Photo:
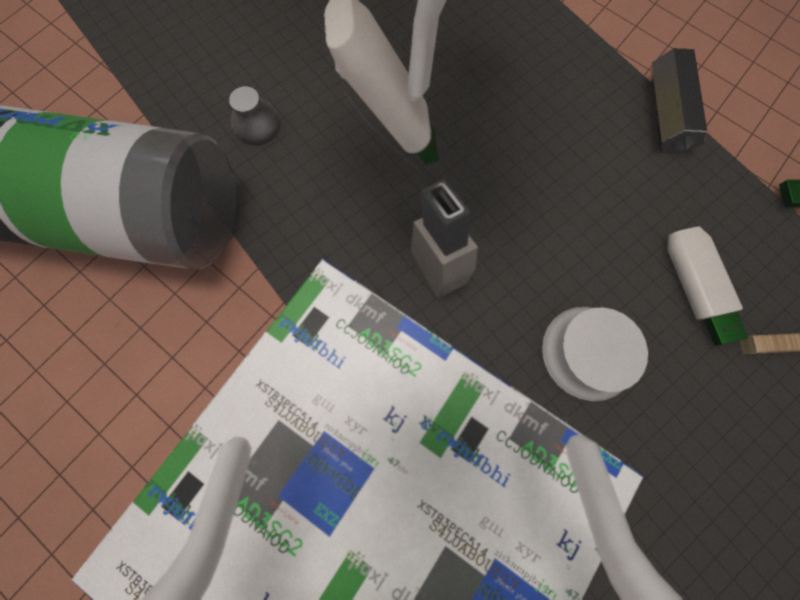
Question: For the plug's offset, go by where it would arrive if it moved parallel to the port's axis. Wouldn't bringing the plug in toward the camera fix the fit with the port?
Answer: Yes
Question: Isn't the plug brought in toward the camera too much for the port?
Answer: No
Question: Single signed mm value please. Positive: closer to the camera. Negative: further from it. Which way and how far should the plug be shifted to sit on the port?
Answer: 14.2
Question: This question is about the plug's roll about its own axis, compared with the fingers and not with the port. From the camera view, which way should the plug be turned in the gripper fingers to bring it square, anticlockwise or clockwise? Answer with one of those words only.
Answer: clockwise
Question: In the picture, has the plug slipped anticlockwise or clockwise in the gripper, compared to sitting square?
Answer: anticlockwise
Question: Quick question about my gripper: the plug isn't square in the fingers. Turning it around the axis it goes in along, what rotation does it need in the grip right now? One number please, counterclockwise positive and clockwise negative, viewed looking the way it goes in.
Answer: -31.2°
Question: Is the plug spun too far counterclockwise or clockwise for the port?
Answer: Clockwise
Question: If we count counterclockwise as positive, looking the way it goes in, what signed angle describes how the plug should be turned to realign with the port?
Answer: 25.2°
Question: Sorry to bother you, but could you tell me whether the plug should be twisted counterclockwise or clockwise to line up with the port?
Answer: Counterclockwise
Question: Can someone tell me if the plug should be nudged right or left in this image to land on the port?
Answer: It should be nudged right.
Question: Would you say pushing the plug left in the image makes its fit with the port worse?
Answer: Yes
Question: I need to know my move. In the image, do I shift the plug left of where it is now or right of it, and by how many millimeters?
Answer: Right of it, 4.3 mm
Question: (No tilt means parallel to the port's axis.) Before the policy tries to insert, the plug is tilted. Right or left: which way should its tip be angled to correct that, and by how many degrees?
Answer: Left, 20.3 degrees
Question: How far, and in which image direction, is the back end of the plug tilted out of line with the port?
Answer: 20.3° to the left
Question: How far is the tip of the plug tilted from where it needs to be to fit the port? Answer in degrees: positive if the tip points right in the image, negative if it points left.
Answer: +20.3°
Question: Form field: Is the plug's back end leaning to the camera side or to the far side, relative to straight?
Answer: The back end leans 14.0° to the camera side.
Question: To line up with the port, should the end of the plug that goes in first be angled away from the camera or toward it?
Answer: toward
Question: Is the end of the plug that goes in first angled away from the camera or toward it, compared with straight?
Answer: away
